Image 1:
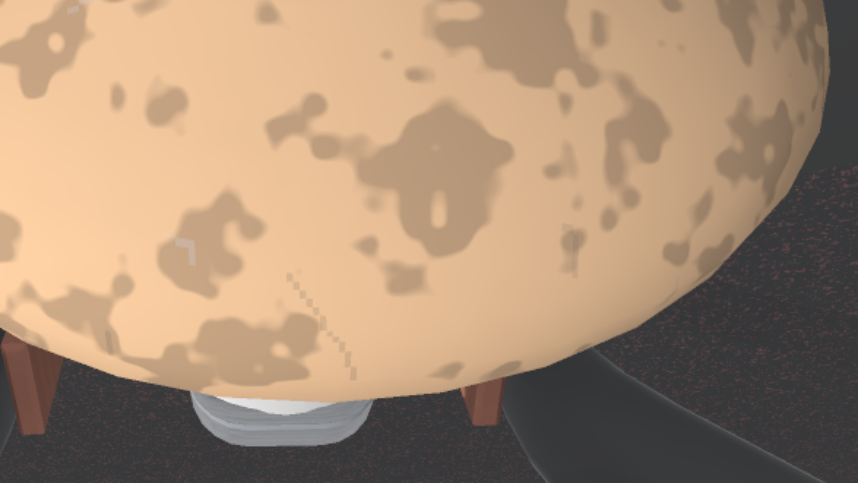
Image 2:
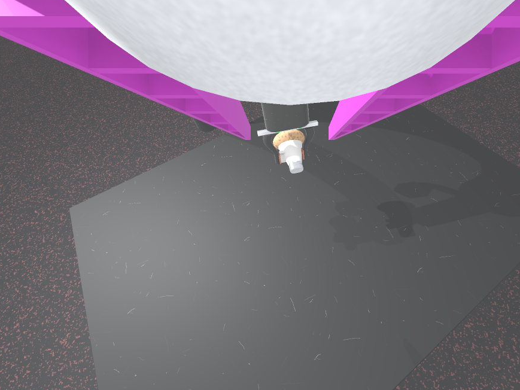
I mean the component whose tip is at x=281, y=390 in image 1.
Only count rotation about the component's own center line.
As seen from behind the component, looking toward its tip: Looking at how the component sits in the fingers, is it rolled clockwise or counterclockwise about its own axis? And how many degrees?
0°
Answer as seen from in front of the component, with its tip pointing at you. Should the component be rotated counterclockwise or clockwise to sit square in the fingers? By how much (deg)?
0°
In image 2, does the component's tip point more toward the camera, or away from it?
toward
